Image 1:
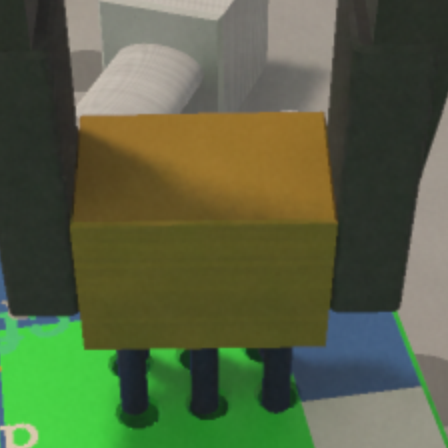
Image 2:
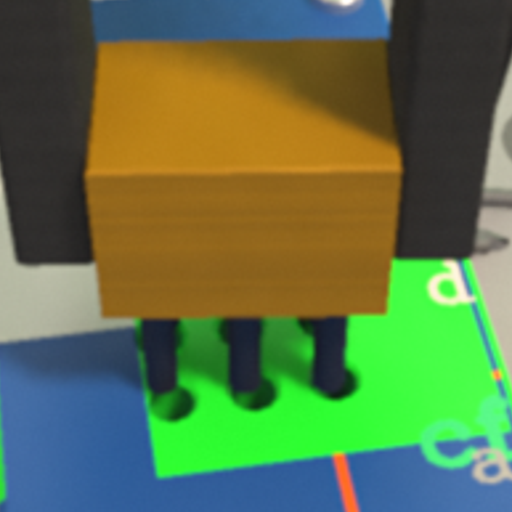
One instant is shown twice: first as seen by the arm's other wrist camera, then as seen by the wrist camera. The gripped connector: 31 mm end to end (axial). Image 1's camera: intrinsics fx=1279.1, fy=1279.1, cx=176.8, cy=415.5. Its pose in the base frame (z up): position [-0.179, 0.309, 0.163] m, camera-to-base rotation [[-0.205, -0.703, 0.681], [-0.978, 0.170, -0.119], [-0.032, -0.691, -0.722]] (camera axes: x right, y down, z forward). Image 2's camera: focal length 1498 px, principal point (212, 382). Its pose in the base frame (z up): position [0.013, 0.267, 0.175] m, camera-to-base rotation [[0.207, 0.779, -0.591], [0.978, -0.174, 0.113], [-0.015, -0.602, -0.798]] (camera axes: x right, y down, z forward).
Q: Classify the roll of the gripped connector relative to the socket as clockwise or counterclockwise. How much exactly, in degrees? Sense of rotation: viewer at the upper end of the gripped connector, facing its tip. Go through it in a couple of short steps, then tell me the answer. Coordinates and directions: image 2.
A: Across its tip, its midline runs from (152, 351) to (337, 349)
Matched to the socket, that would run from (152, 362) to (335, 339)
So it's rolled about 9° clockwise
Answer: 9° clockwise
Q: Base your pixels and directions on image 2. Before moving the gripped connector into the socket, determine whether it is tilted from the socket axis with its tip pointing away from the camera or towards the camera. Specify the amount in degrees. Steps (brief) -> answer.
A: Tip at (244, 350)
30 mm back along its center line: (242, 110)
If it were straight, that would be at (245, 124)
The difference has a component of 14.6 px away from the camera
At about 8.38 px/mm, that's 14.6 / 8.38 = 1.7 mm
Its upper end leans asin(1.7 / 30) = 3° that way, so its tip points towards the camera
Answer: 3° towards
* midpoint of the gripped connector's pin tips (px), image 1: (204, 377)
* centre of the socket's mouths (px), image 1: (203, 378)
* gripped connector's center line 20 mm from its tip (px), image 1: (203, 249)
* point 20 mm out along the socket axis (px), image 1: (199, 243)
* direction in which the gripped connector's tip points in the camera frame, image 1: [0.02, 0.65, 0.76]
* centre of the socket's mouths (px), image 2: (246, 357)
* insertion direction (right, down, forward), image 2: [0.01, 0.60, 0.80]
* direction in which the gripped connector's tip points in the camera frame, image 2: [0.02, 0.65, 0.76]
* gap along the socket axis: 0.5 mm
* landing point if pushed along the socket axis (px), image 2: (244, 353)
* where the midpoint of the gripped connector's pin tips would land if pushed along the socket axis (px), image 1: (204, 381)
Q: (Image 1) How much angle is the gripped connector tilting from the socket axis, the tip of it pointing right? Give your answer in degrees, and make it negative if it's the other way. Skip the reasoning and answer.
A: 0
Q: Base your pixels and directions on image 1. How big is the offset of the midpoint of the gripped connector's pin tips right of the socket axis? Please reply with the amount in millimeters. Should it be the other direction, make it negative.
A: 0.2
